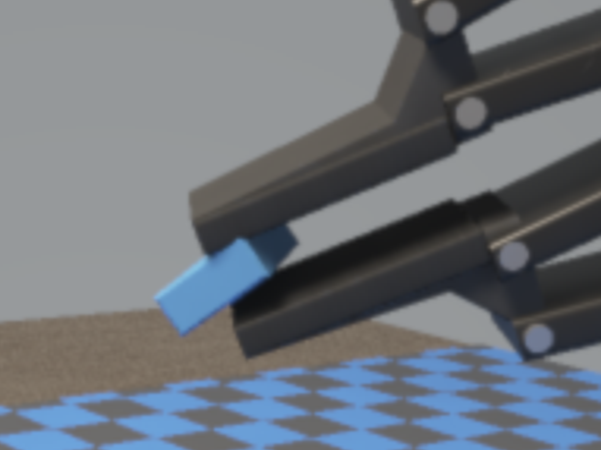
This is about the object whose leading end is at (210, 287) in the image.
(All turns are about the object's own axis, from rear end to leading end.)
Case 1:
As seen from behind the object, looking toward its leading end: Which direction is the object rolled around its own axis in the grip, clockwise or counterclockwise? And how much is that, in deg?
clockwise, 16°

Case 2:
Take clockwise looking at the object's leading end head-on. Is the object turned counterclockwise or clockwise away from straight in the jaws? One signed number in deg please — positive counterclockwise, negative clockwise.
16

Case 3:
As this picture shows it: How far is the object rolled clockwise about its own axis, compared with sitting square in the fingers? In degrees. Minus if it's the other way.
-16

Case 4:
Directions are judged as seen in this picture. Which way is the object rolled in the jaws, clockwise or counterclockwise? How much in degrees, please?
counterclockwise, 16°
